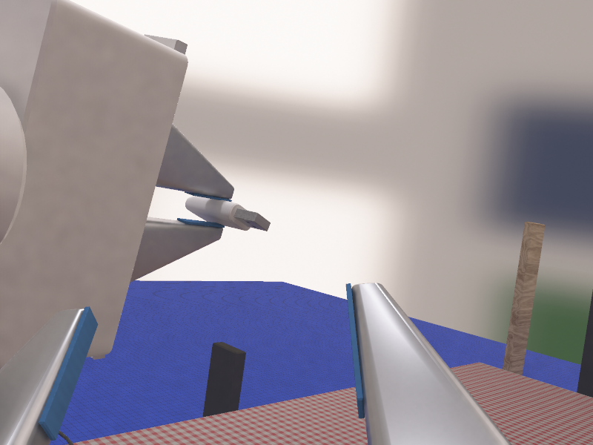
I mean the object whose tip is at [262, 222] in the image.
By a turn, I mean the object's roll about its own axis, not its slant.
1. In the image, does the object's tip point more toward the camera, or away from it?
Toward

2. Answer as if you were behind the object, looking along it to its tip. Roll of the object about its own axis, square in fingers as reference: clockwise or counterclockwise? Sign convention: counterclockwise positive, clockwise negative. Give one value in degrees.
17.6
